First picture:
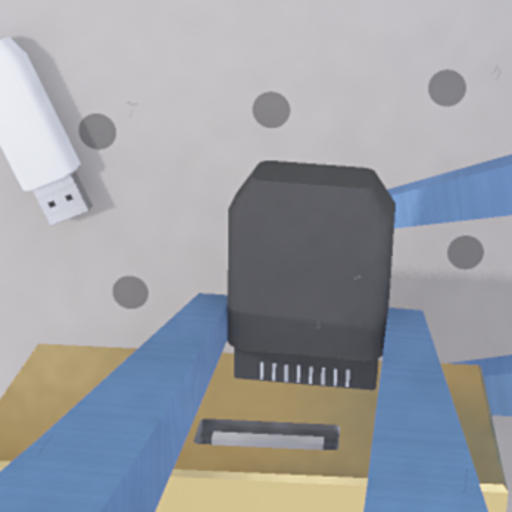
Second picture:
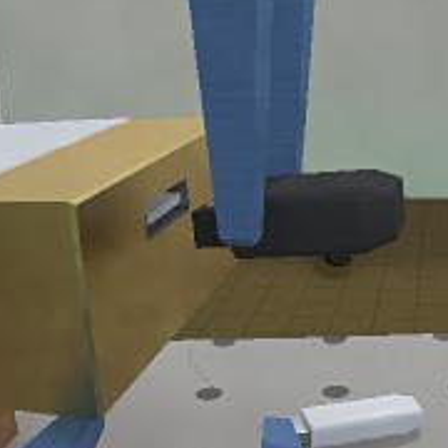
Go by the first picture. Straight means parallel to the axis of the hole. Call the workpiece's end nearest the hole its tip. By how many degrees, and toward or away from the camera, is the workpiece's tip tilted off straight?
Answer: 4 degrees, away from the camera.
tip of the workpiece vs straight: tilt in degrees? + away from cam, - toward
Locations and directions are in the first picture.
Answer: +4°
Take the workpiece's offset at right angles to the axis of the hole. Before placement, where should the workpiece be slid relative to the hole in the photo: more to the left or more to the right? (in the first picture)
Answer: It should be slid more to the left.
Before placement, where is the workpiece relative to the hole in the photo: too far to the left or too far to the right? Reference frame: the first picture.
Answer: It's too far to the right.
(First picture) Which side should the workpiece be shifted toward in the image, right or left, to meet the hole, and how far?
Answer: Left, 7 mm
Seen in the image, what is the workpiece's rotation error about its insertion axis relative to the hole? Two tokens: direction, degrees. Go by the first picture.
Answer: clockwise 4
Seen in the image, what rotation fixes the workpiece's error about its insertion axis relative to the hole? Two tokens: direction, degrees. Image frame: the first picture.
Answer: anticlockwise 4
